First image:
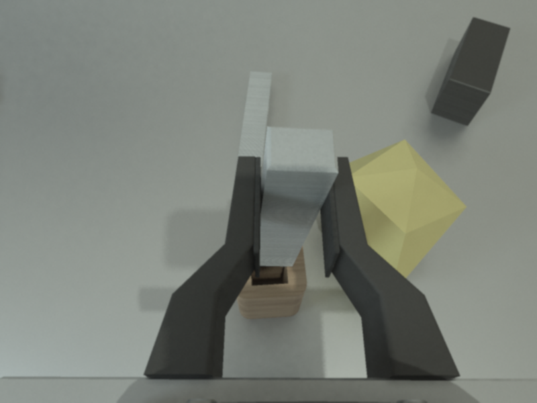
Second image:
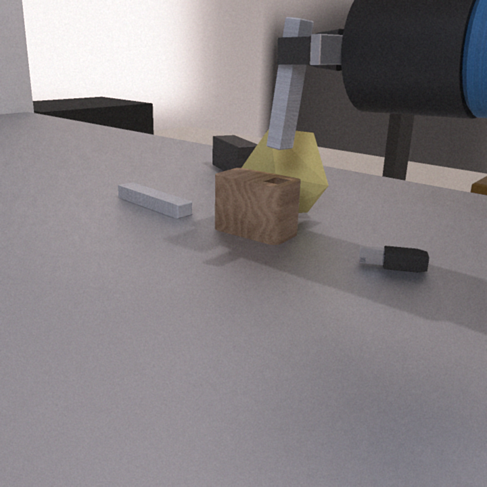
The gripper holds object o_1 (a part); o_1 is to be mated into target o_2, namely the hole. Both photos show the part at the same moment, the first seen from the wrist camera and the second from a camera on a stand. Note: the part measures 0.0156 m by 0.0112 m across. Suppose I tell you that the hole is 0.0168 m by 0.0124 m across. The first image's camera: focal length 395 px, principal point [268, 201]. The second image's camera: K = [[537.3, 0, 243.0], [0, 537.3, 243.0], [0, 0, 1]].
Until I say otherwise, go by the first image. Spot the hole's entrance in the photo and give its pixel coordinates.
[269, 271]

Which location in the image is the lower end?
[272, 253]

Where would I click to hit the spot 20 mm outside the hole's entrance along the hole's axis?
[269, 256]

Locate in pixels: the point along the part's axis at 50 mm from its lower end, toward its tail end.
[286, 205]

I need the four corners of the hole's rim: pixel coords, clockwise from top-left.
[250, 260], [286, 257], [288, 283], [251, 285]

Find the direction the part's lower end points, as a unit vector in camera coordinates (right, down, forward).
[-0.07, 0.40, 0.91]

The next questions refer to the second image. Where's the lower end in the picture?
[279, 147]

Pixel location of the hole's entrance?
[277, 180]

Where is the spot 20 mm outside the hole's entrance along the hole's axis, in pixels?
[278, 152]

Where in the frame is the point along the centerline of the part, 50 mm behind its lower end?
[291, 72]

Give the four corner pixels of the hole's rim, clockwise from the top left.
[263, 181], [275, 177], [290, 180], [278, 184]

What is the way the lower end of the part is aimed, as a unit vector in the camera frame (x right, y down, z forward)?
[-0.13, 0.93, 0.35]

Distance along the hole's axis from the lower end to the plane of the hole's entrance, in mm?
23 mm

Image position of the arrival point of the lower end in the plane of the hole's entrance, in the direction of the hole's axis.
[277, 180]

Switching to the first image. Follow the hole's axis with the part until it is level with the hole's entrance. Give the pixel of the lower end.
[271, 271]

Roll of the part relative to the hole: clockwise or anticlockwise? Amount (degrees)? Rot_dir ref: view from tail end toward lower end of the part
Clockwise, 4.0°

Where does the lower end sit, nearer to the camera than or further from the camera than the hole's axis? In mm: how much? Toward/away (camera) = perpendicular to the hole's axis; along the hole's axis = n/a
0 mm

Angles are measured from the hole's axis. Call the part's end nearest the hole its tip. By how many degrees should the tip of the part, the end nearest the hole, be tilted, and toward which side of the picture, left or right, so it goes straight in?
3.5° to the right

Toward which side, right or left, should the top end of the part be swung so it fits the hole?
left

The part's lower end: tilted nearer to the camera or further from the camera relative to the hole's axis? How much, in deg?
Further, 4.7°

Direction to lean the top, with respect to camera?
Away from the camera.
